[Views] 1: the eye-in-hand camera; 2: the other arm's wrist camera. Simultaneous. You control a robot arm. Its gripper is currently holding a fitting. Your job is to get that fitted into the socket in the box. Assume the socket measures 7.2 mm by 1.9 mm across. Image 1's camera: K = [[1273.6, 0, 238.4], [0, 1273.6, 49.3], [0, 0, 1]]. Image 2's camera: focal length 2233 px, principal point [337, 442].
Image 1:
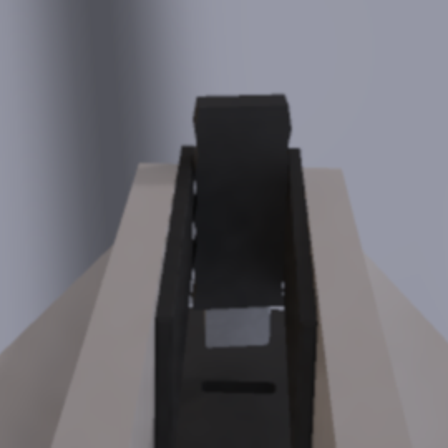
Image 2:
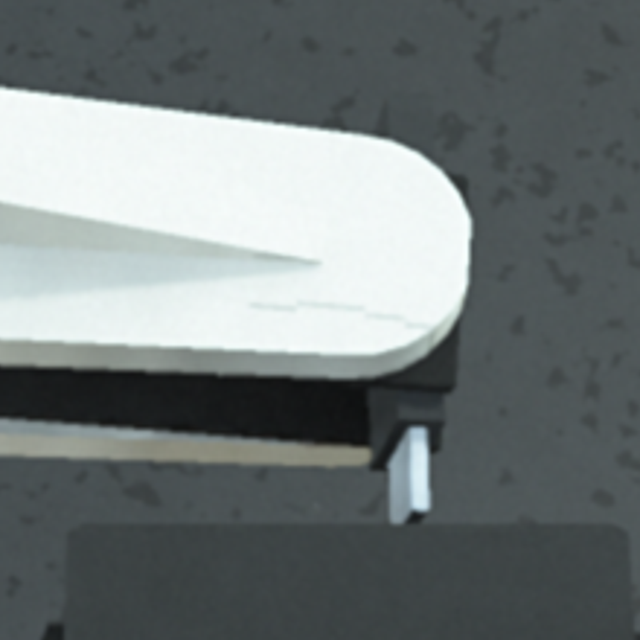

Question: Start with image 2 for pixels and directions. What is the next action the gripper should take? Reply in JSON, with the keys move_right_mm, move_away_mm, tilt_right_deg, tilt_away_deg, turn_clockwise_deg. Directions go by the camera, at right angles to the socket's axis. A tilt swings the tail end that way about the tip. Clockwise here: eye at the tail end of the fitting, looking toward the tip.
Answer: {"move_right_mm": -3.6, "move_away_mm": -0.5, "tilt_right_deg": 0, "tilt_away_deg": 0, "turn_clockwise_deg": 7}
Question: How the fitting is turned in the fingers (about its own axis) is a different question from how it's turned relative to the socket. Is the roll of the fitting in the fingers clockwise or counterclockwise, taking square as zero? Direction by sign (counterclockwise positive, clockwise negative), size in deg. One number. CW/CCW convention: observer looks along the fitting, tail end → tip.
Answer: 7
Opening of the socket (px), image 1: [238, 387]
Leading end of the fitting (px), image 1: [236, 343]
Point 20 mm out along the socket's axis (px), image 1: [243, 200]
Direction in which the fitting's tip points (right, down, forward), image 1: [-0.02, 0.93, 0.36]
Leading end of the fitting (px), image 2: [409, 526]
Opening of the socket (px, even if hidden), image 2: [347, 566]
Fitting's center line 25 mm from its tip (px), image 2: [397, 136]
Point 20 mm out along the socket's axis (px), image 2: [342, 245]
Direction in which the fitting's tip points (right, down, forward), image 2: [0.02, 0.94, -0.34]
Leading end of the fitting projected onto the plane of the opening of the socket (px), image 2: [410, 568]
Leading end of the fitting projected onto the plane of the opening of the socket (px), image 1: [235, 364]
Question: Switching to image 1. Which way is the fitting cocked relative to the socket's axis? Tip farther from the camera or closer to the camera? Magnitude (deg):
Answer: 0 degrees
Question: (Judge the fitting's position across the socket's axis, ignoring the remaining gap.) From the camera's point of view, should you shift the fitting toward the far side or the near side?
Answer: The near side
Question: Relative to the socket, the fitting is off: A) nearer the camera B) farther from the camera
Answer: B
